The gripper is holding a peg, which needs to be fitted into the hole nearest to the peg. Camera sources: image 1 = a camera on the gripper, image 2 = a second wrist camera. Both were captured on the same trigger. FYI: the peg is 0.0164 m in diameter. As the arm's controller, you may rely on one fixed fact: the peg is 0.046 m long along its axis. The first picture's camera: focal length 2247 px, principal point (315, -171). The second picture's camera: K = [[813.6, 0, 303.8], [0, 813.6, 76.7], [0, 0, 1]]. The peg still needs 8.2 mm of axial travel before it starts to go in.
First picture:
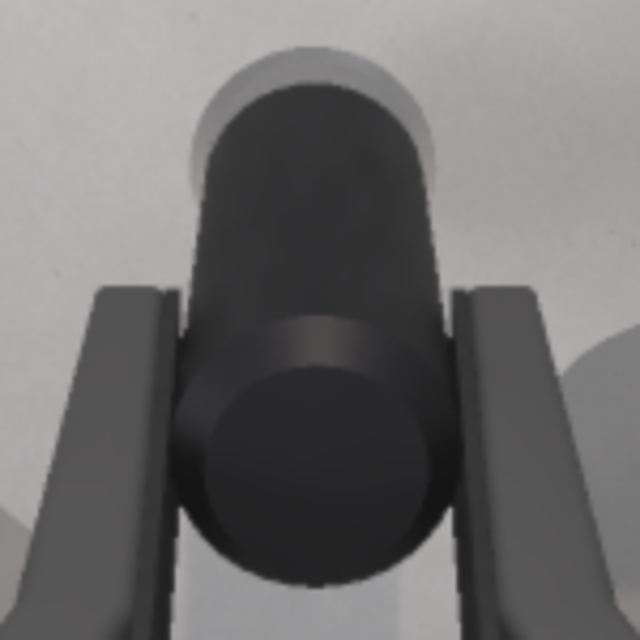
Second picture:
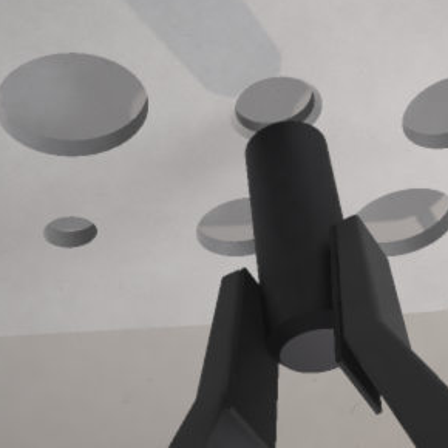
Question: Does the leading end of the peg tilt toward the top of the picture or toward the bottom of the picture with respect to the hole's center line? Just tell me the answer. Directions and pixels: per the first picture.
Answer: up

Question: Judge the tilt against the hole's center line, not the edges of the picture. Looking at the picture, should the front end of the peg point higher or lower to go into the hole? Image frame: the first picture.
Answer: lower
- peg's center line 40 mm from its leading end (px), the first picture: (315, 418)
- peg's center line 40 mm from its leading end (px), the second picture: (313, 317)

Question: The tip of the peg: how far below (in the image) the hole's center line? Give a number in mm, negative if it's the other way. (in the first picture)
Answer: -1.3

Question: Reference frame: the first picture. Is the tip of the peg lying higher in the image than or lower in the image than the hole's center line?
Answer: higher
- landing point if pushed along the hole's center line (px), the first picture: (314, 152)
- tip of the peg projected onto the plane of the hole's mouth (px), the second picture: (278, 114)
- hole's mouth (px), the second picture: (276, 110)

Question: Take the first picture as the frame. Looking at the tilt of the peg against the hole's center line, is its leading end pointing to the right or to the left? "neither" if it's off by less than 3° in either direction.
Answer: neither
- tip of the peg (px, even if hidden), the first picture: (314, 179)
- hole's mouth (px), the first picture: (312, 168)
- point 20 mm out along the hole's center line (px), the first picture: (312, 240)
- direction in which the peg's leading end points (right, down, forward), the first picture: [0.00, -0.19, 0.98]
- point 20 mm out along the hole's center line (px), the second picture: (292, 187)
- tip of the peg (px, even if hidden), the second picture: (285, 144)
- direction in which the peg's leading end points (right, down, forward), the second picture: [-0.13, -0.64, 0.76]

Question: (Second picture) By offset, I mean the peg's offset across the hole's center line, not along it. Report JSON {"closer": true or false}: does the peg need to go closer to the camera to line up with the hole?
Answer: {"closer": true}

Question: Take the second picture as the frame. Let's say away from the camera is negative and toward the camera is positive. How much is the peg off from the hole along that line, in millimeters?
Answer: -1.2 mm

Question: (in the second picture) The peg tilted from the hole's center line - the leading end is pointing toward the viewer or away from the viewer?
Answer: away
